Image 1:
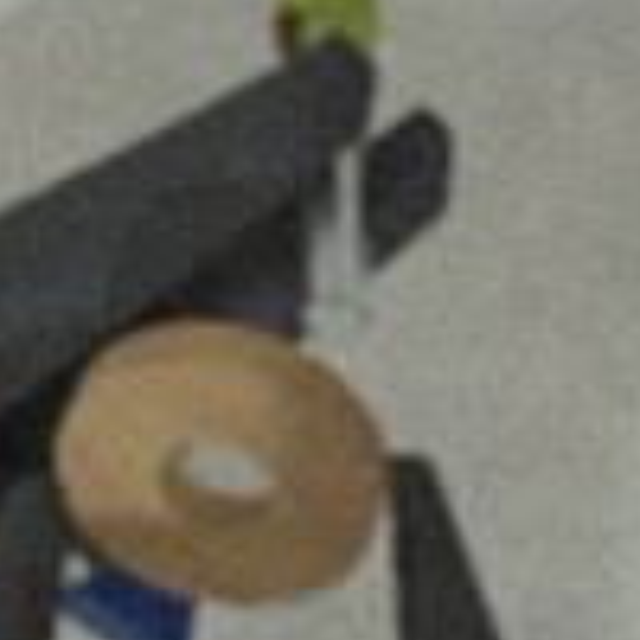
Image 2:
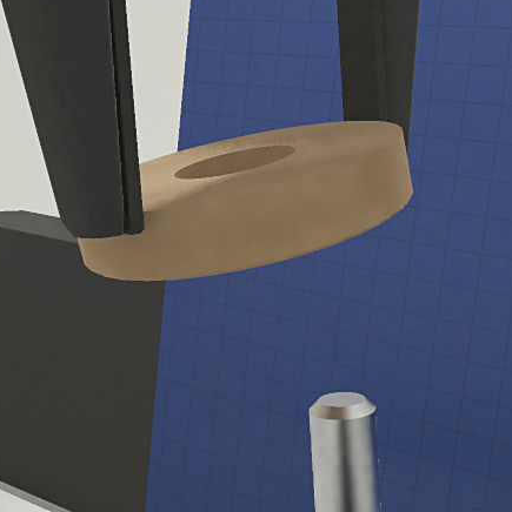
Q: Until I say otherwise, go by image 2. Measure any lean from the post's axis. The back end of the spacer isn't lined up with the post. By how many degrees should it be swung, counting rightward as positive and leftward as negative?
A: +8°
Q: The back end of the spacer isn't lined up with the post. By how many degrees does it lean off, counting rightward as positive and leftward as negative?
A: -8°
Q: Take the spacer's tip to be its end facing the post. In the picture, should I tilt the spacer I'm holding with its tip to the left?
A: Yes
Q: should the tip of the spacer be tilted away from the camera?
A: no
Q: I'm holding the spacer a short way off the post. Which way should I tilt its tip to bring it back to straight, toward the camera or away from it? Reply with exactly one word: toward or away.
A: toward
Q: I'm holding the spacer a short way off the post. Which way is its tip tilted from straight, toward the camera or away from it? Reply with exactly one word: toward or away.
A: away
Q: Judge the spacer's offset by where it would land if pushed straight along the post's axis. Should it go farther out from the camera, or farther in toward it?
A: Farther out from the camera, 7 mm.
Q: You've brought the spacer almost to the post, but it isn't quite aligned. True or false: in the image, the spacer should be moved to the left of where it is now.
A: False
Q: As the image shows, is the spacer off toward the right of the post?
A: No
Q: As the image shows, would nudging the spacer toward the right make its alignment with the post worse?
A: No
